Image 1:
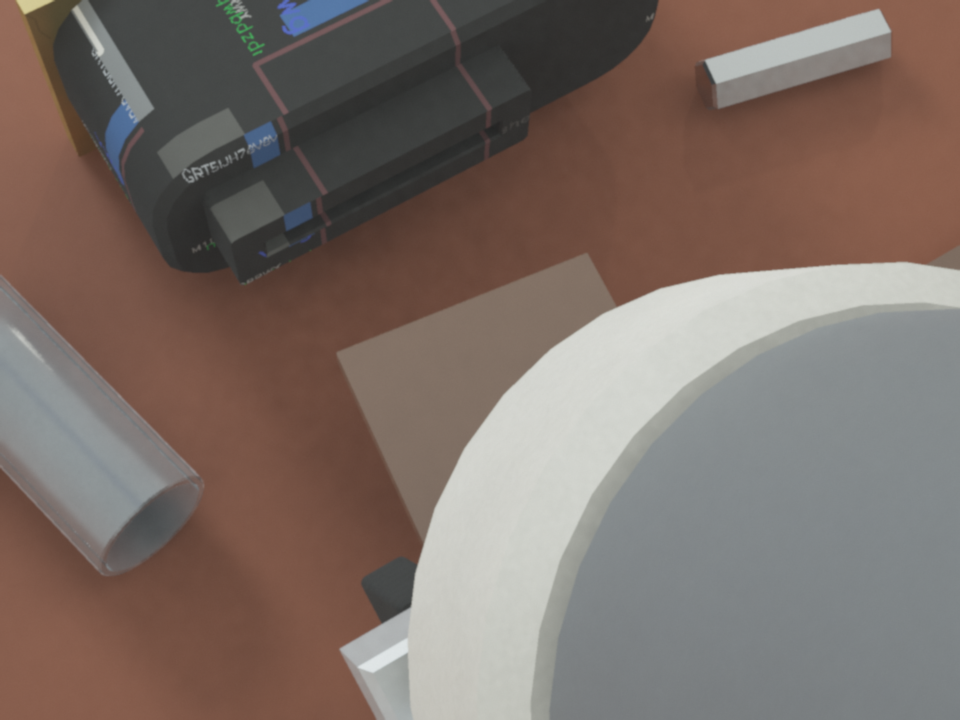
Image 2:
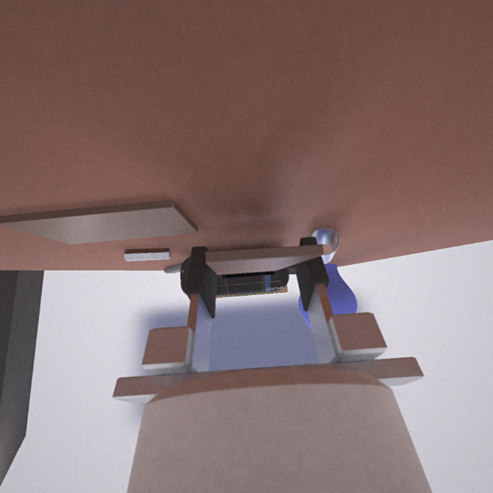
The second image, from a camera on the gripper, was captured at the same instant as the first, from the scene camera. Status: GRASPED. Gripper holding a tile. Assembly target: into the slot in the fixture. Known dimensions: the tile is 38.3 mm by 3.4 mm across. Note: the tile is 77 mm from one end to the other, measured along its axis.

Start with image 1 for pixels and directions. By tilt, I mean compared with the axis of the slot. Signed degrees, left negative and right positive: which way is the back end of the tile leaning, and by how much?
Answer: -6°
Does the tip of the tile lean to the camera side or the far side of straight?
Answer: It leans to the far side, by 5°.
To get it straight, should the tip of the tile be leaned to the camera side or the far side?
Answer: Lean it 5° to the camera side.
